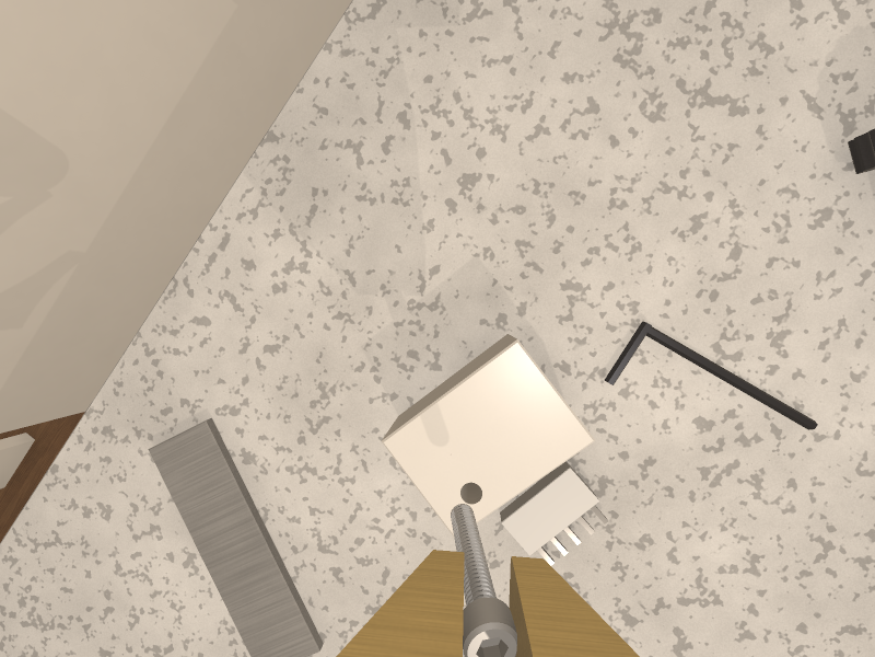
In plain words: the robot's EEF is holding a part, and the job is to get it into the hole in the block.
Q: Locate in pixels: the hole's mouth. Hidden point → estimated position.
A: (471, 493)

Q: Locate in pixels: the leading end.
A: (461, 513)

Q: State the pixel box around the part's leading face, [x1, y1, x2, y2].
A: [450, 503, 473, 524]

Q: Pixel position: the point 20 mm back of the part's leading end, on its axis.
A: (472, 561)

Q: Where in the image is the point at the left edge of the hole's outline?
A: (460, 492)

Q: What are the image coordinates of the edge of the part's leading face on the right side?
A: (473, 513)

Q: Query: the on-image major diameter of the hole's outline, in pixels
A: 22

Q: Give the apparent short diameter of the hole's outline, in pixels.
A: 21

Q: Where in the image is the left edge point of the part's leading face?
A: (450, 514)

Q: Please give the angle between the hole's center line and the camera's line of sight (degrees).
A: 27

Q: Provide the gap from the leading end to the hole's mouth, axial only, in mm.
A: 19.6

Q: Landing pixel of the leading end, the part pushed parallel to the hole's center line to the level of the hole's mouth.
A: (462, 485)

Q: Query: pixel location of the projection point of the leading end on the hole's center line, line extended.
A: (471, 522)

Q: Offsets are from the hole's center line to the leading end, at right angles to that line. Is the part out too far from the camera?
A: No

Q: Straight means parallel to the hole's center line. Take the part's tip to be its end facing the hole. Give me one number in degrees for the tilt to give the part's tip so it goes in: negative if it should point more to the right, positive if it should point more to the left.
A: -10°

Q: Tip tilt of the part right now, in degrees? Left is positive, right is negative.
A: +10°

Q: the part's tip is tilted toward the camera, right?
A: yes

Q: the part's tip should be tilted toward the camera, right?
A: no

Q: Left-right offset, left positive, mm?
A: 3.3 mm

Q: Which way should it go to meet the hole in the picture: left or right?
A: Right

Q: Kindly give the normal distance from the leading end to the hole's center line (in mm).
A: 4.4

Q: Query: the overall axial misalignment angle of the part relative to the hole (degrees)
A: 12
